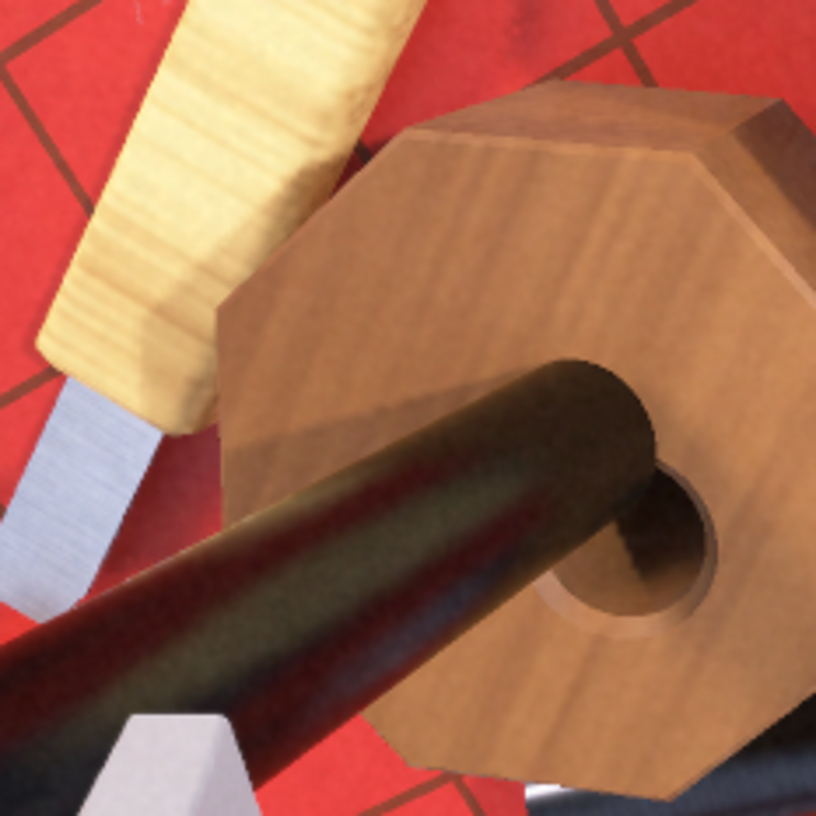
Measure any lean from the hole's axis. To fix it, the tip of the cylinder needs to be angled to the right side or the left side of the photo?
It needs to be angled to the left side.
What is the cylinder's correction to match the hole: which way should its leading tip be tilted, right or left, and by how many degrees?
Left, 11 degrees
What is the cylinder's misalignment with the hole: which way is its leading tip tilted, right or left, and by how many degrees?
Right, 11 degrees
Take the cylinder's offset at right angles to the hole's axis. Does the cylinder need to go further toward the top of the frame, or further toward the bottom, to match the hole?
Further toward the bottom
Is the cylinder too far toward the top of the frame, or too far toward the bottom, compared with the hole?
Too far toward the top
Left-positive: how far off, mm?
3 mm
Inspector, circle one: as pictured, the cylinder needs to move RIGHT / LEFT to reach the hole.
Right
